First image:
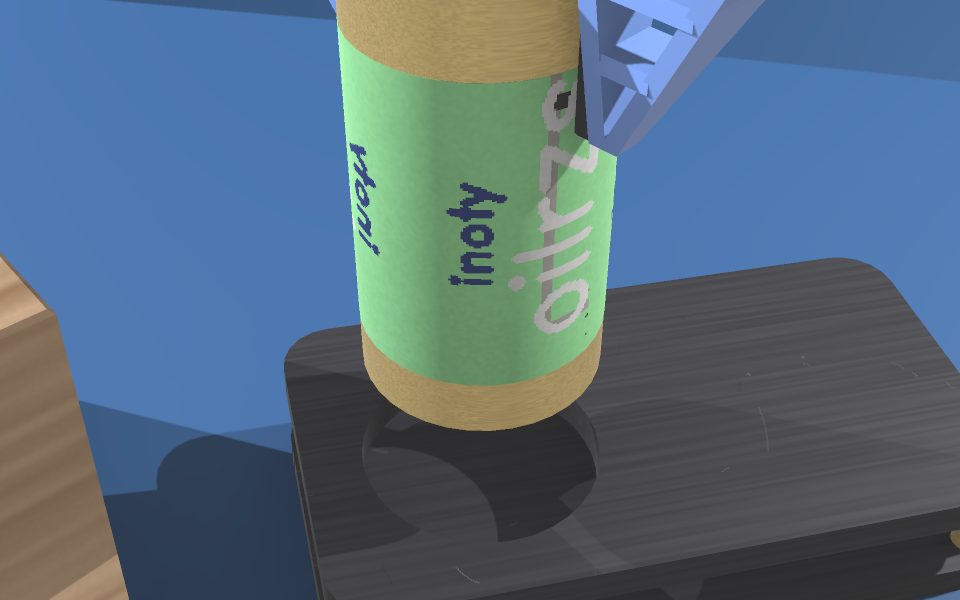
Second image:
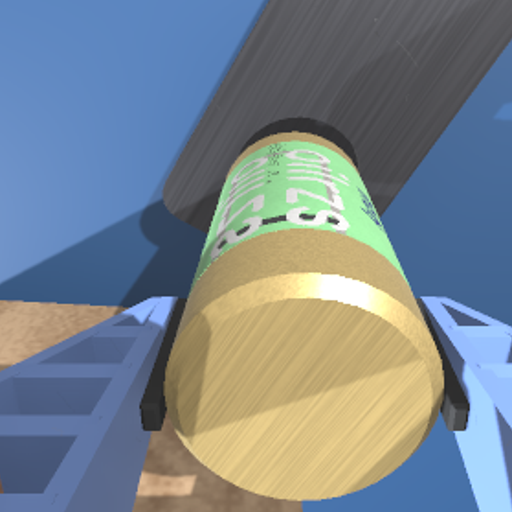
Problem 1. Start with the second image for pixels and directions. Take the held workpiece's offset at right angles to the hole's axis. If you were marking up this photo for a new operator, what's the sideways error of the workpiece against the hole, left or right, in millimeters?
Left, 2.0 mm
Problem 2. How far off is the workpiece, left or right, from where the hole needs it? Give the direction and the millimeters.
2.0 mm left
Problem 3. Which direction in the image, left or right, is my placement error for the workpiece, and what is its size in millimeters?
Left, 2.0 mm
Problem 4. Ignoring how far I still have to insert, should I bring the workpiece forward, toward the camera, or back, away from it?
I should bring it back.
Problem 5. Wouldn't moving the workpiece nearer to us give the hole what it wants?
No
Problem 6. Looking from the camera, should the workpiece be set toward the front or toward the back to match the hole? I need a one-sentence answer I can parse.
It should be set toward the back.
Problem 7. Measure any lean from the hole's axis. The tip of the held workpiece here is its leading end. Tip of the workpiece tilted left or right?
Right
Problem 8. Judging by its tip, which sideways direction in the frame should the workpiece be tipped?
Left
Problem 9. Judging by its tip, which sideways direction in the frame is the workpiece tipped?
Right
